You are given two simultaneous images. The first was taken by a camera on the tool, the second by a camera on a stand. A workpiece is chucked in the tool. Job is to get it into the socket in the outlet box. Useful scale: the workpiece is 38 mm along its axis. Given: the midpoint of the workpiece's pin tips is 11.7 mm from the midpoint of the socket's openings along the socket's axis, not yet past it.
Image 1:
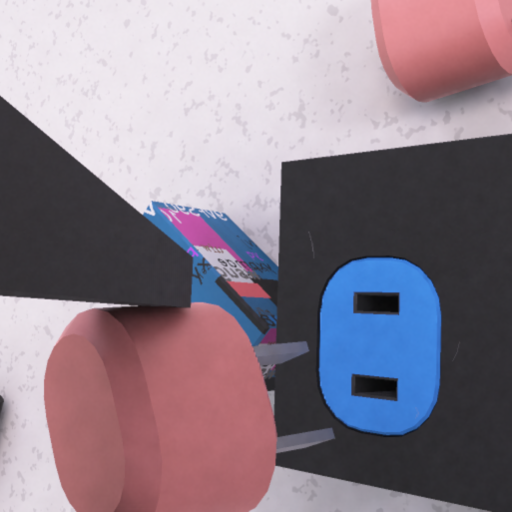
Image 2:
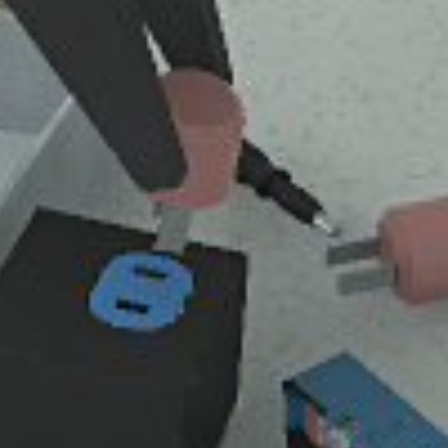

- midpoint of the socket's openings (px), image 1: (375, 345)
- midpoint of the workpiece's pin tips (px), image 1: (307, 394)
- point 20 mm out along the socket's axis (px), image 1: (290, 345)
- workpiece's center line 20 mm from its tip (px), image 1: (199, 409)
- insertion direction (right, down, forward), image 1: [0.76, 0.07, 0.65]
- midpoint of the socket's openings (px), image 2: (141, 289)
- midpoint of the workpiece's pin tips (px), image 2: (167, 234)
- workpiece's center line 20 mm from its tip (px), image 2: (182, 163)
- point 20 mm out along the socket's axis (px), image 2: (144, 221)
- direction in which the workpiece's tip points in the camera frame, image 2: [-0.26, 0.83, 0.50]
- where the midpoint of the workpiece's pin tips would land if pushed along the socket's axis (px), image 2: (164, 273)
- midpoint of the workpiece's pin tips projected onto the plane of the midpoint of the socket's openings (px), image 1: (355, 391)

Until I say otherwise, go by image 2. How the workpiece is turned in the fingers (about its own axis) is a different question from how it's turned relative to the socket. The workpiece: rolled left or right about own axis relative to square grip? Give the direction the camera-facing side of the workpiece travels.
right

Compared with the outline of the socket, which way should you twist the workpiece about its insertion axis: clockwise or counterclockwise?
Twist it clockwise.

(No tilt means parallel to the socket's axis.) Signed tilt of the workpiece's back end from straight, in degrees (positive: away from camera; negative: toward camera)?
+3°

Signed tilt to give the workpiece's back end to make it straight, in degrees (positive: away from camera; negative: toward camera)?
-3°

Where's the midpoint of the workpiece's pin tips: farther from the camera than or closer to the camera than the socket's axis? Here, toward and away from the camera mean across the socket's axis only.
farther

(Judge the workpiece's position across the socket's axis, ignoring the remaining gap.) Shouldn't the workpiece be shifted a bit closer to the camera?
Yes

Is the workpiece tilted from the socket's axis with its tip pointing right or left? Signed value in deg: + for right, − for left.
-7

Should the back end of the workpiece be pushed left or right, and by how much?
Left, 7°

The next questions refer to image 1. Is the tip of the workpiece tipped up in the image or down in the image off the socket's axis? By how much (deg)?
4 degrees up

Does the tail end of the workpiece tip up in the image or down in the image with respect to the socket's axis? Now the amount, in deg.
4 degrees down
